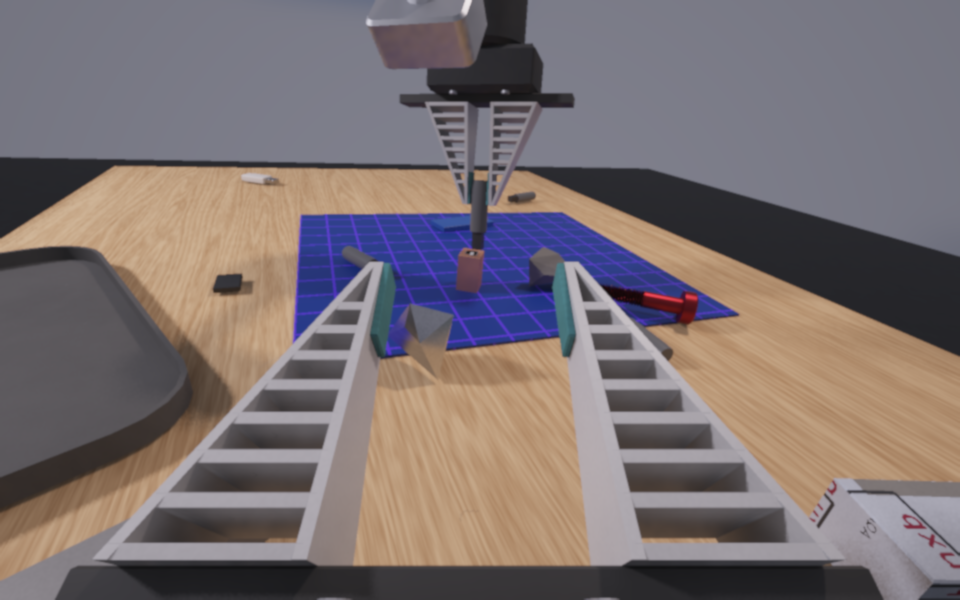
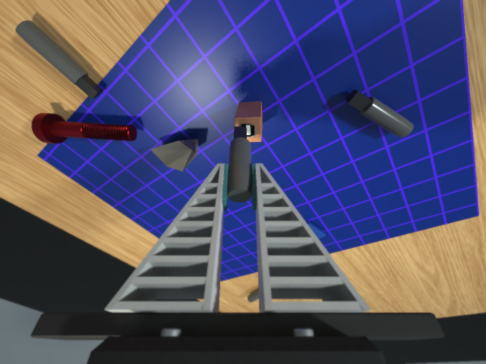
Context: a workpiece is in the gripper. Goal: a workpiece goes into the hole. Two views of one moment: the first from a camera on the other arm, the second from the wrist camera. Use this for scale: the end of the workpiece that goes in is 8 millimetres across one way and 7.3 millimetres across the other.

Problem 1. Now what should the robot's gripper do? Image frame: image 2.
Tilt the workpiece's tail end 7.0° left and 10.1° closer to the camera, pivoting on its tip. Roll it 5.7° counterclockwise, as seen from its tail end. Move the workpiece 0.45 cm right. Then guide it straight in.
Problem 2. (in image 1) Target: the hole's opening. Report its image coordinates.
(471, 252)
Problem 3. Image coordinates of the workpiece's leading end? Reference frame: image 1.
(477, 249)
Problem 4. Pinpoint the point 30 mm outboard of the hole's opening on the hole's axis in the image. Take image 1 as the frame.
(474, 212)
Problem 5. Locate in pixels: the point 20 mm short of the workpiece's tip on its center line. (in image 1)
(478, 220)
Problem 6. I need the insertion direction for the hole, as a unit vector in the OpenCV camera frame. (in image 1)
[-0.09, 0.89, 0.45]
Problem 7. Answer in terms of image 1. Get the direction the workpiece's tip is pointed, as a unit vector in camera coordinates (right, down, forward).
[-0.05, 0.97, 0.25]
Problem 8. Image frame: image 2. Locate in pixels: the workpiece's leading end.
(240, 131)
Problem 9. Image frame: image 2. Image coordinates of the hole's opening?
(248, 130)
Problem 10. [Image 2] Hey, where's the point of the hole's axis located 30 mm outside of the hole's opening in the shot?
(243, 157)
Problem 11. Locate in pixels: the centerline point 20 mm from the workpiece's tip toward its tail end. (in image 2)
(240, 154)
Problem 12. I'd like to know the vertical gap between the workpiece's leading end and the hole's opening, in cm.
0.40
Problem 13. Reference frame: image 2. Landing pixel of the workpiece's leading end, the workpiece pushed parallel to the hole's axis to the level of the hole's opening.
(241, 128)
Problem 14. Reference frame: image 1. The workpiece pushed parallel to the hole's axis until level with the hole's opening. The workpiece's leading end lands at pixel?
(476, 254)
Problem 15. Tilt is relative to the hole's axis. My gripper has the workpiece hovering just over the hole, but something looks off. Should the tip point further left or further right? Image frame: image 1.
Further left.
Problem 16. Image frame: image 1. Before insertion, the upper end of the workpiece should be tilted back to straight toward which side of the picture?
Right
